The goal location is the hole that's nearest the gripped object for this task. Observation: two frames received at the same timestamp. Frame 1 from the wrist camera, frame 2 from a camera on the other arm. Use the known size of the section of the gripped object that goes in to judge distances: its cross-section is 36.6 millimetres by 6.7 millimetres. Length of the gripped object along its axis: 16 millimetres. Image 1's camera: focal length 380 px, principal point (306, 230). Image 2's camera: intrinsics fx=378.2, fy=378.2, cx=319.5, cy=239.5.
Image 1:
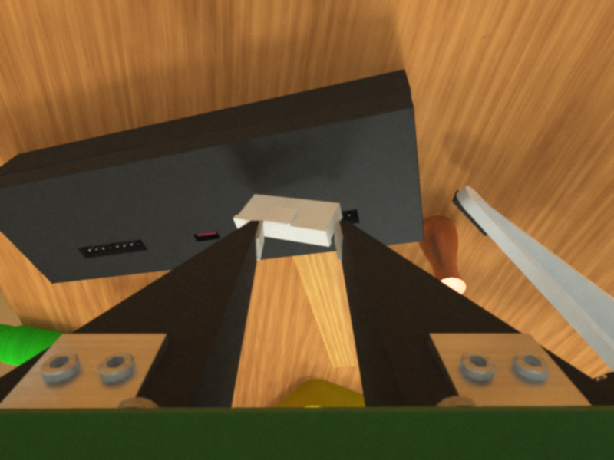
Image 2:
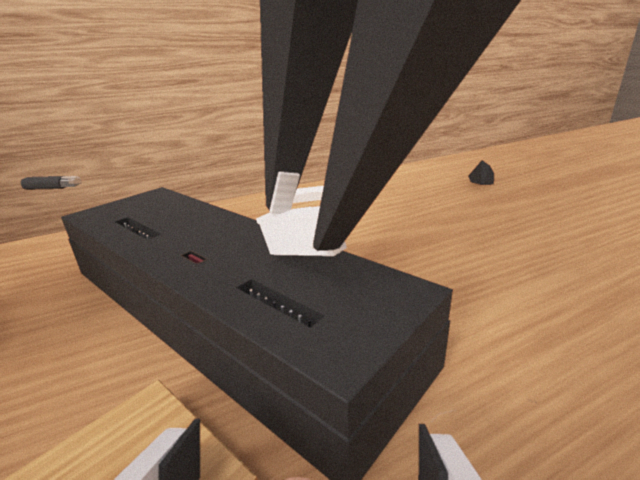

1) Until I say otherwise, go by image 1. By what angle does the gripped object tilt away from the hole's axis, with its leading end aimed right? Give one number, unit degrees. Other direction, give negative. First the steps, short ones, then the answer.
Leading end at (297, 204)
10 mm back along its center line: (285, 221)
If it were straight, that would be at (293, 220)
The difference has a component of 7.9 px left
At about 2.72 px/mm, that's 7.9 / 2.72 = 2.9 mm
Its back end leans asin(2.9 / 10) = 17° that way, so its leading end points right
Answer: +17
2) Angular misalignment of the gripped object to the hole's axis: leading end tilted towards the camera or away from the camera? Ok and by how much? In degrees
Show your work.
Leading end at (297, 204)
10 mm back along its center line: (285, 221)
If it were straight, that would be at (293, 220)
The difference has a component of 2.9 px away from the camera
At about 2.09 px/mm, that's 2.9 / 2.09 = 1.4 mm
Its back end leans asin(1.4 / 10) = 8° that way, so its leading end points towards the camera
Answer: Towards, 8°
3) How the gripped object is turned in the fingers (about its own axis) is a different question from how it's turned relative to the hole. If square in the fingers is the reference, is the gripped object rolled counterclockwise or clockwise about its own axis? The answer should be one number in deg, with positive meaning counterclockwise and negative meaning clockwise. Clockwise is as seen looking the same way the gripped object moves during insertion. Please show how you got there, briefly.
Across its leading end, its midline runs from (257, 200) to (341, 209)
Square in the fingers, that would run from (255, 191) to (341, 218)
So it's rolled about 14° counterclockwise
Answer: +14
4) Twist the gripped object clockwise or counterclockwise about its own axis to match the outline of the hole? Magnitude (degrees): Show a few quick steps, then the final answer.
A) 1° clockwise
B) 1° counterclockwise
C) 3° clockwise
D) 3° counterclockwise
Across its leading end, its midline runs from (257, 200) to (341, 209)
Matched to the hole, that would run from (258, 202) to (340, 207)
So it's rolled about 3° clockwise
Answer: D
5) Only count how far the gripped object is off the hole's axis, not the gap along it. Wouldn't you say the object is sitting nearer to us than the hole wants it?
Yes
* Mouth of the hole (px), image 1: (315, 221)
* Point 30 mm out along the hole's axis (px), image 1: (309, 271)
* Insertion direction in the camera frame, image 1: [0.10, -0.64, 0.76]
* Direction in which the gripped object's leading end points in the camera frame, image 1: [0.40, -0.67, 0.63]
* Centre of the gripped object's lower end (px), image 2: (305, 251)
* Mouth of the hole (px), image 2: (277, 300)
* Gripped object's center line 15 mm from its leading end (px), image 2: (293, 213)
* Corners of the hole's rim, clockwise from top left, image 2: (235, 287), (251, 278), (325, 316), (310, 327)
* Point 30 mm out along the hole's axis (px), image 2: (268, 222)
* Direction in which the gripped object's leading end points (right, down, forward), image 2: [0.30, 0.92, 0.25]
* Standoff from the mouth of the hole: 11.0 mm
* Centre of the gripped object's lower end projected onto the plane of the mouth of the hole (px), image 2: (307, 276)
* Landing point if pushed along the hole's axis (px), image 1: (300, 188)
